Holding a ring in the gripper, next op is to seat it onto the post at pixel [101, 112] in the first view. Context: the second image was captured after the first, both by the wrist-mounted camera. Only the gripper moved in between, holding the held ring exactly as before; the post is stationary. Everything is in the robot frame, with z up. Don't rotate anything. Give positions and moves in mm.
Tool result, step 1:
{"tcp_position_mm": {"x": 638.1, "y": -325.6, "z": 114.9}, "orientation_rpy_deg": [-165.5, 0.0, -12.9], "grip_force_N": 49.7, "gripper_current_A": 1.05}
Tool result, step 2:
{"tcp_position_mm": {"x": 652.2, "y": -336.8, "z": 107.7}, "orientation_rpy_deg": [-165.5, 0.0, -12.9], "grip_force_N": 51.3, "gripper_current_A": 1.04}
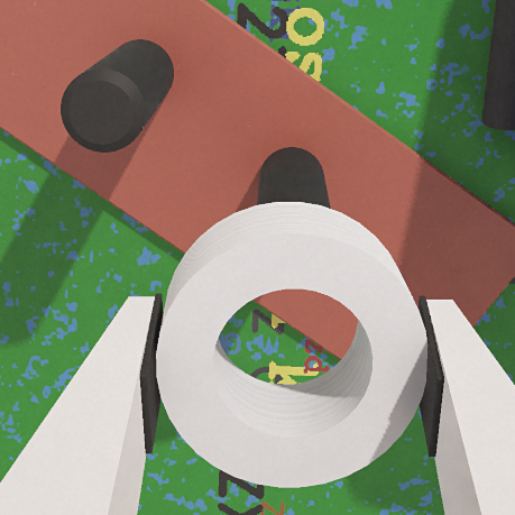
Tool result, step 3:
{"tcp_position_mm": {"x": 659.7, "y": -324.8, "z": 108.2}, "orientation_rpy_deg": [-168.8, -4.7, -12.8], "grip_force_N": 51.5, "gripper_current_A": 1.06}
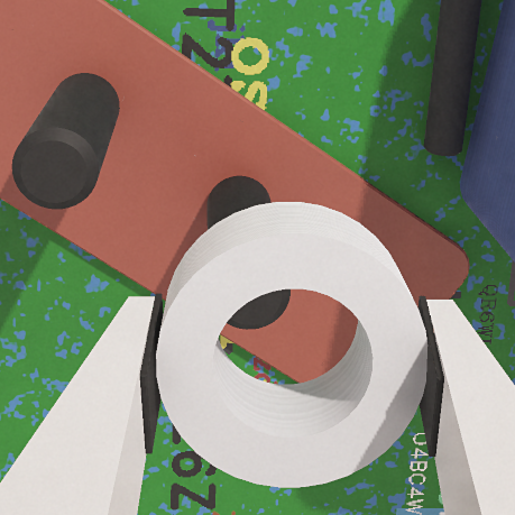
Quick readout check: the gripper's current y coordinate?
-324.8
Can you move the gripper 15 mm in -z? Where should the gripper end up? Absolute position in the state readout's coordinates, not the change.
{"x": 659.7, "y": -324.8, "z": 93.2}
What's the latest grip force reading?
51.5 N
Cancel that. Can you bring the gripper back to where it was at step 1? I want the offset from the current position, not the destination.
{"x": -21.6, "y": -0.8, "z": 6.7}
